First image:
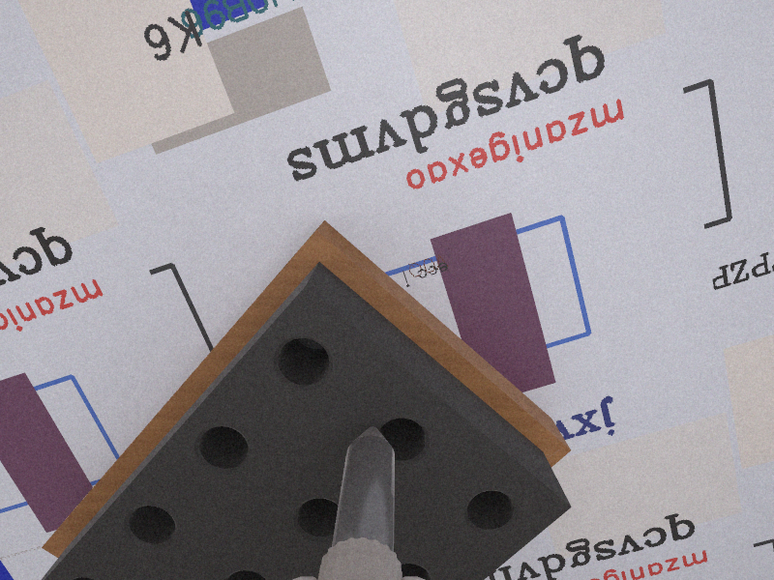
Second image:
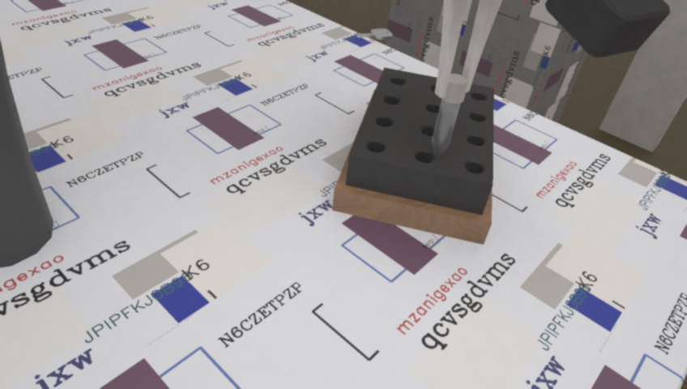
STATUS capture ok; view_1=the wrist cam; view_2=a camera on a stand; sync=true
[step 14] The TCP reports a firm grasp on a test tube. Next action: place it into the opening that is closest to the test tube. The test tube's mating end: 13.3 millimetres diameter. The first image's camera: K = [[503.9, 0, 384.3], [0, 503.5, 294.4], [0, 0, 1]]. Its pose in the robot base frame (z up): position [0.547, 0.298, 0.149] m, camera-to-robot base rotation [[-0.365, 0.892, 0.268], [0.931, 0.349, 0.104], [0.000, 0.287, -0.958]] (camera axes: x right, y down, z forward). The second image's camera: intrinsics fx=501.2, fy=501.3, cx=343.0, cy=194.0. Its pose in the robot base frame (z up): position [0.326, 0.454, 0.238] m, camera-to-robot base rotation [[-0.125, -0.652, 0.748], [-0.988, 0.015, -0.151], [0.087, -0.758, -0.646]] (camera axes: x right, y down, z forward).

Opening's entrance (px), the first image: (401, 441)
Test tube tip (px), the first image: (372, 431)
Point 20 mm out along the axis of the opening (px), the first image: (404, 484)
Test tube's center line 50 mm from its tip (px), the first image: (360, 572)
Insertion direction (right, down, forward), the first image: [0.00, -0.29, 0.96]
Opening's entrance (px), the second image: (424, 156)
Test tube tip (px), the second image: (437, 155)
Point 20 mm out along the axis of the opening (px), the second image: (429, 134)
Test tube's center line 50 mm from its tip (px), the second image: (452, 97)
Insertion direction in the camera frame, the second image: [-0.09, 0.76, 0.65]
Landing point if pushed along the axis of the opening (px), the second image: (436, 157)
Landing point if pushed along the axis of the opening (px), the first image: (372, 429)
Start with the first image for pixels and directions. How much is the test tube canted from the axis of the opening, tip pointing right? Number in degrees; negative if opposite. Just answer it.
1
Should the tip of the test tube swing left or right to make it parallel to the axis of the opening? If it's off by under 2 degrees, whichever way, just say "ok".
ok
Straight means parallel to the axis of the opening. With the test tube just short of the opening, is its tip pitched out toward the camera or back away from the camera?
Out toward the camera
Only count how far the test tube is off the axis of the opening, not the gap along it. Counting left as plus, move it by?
-8.6 mm
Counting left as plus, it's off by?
8.6 mm
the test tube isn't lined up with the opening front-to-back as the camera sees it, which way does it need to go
back, away from the camera
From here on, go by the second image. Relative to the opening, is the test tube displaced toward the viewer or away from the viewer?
Away from the viewer
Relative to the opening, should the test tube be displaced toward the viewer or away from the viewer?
Toward the viewer
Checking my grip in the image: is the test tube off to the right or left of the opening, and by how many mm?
Right, 9.2 mm
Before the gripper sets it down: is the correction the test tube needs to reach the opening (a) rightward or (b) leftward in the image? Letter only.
b
